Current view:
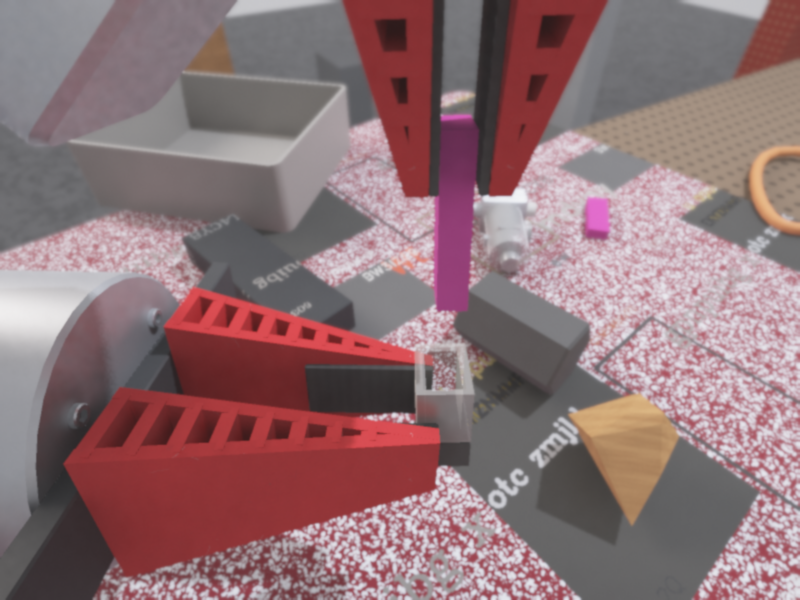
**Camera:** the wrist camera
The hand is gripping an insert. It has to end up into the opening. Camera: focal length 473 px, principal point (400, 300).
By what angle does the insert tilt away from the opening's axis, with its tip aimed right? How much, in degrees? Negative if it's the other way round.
0
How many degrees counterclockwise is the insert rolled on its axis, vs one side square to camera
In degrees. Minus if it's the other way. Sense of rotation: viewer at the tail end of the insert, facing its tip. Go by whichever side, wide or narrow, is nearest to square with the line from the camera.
6
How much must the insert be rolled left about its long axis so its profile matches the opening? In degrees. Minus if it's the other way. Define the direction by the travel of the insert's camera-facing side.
0
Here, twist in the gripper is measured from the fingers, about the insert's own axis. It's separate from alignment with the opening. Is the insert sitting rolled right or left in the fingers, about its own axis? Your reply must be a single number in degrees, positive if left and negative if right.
-1
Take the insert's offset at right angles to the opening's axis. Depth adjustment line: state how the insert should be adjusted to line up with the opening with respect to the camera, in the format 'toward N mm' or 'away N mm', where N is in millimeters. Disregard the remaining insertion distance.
toward 4 mm
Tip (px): (449, 296)
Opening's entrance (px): (442, 367)
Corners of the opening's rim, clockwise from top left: (423, 349), (457, 348), (463, 387), (425, 388)
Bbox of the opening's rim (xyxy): [423, 348, 463, 388]
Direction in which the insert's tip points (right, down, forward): [0.02, 0.84, 0.54]
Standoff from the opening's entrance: 17 mm
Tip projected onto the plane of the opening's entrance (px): (447, 356)
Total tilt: 0°
